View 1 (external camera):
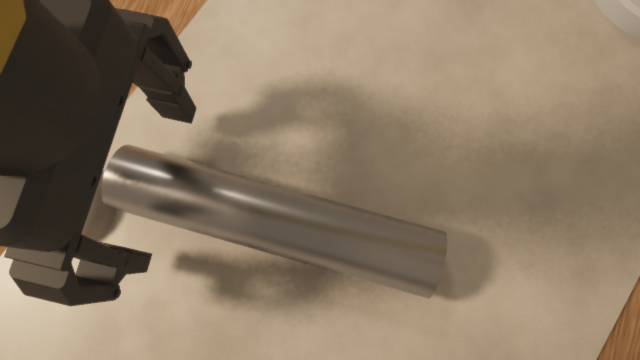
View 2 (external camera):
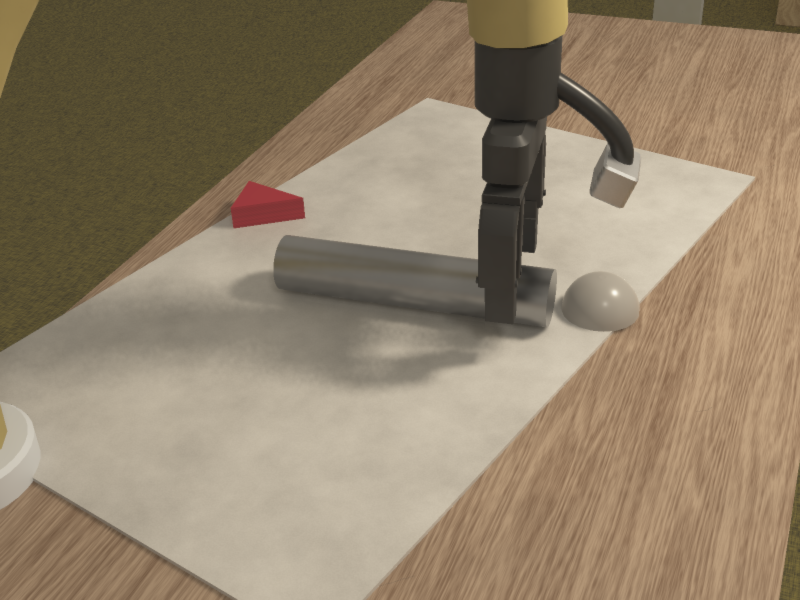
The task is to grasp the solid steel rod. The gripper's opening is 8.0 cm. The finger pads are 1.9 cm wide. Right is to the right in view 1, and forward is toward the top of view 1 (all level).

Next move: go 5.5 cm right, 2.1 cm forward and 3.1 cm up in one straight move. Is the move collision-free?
Yes.
